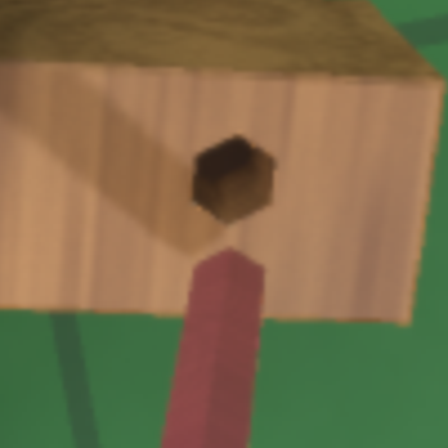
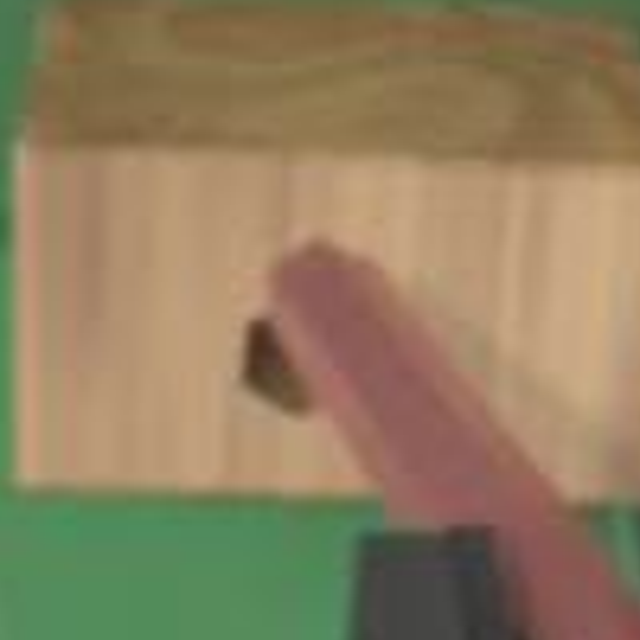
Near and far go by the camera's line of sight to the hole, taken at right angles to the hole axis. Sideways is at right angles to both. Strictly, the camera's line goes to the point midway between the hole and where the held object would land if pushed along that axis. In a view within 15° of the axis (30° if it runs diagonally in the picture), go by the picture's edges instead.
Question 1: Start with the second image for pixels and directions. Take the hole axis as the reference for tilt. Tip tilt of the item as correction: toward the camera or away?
As correction, the tip should be tilted 4° toward the camera.
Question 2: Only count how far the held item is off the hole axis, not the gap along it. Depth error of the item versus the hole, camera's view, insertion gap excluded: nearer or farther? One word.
nearer
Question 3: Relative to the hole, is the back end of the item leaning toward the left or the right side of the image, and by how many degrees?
Toward the right side, 11 degrees
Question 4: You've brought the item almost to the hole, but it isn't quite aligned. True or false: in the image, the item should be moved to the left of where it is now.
True
